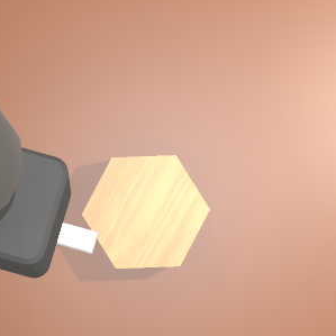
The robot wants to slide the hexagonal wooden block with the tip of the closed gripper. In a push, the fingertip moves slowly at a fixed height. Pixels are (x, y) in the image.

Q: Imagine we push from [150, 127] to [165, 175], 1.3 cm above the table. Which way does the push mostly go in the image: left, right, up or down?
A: down

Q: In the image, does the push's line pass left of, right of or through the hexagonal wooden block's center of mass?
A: Right of it

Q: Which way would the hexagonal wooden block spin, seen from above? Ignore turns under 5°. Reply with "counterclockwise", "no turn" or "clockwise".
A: clockwise
